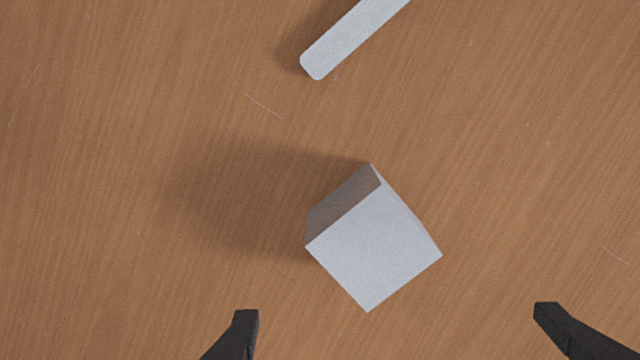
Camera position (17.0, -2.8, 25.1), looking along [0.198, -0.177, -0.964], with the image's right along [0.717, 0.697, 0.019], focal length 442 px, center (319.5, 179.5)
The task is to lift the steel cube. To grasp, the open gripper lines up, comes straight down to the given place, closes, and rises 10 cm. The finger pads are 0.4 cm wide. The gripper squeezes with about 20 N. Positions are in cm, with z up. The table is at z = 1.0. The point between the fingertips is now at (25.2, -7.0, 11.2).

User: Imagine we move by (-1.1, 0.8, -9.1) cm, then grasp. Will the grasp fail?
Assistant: Yes.
